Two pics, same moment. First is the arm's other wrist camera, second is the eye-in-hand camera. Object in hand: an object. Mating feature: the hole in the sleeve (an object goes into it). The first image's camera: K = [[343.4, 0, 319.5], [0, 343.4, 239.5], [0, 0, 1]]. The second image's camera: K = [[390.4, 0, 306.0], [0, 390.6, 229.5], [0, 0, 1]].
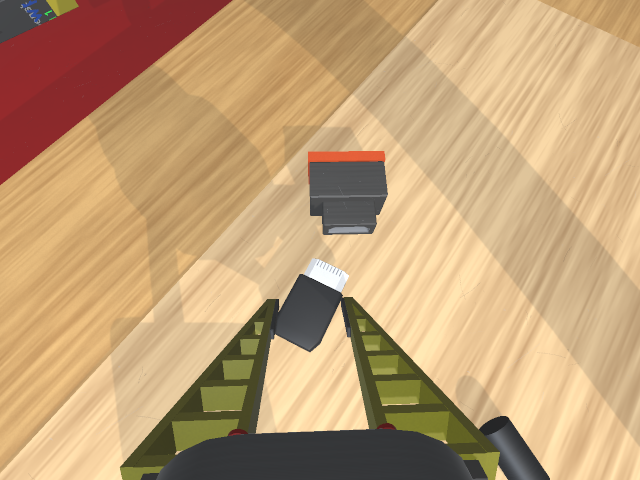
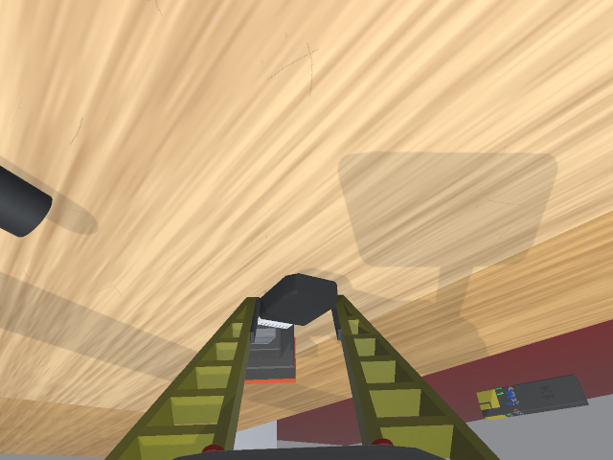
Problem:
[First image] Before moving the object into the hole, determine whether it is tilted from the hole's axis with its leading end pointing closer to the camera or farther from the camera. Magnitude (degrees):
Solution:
Farther, 7 degrees
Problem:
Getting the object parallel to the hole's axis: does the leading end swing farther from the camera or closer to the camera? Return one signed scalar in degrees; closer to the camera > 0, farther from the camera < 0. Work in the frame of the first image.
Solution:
7
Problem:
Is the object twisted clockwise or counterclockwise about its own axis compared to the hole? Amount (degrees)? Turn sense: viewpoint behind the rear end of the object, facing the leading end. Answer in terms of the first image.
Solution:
0 degrees
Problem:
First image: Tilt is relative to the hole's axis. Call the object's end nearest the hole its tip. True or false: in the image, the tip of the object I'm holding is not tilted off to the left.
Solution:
True
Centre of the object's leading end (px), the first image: x=330, y=267
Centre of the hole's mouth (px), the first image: x=349, y=229
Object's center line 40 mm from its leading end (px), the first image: x=297, y=332
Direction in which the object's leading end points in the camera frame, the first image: [0.44, -0.81, 0.39]
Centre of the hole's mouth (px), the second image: x=253, y=336
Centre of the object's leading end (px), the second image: x=272, y=319
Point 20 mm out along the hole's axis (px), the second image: x=250, y=322
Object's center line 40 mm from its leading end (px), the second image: x=311, y=291
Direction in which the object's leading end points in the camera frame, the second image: [-0.48, 0.48, 0.73]
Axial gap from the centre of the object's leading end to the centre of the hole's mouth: 22.3 mm
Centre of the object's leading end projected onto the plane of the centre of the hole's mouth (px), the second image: x=274, y=335
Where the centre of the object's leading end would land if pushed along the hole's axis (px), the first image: x=329, y=230
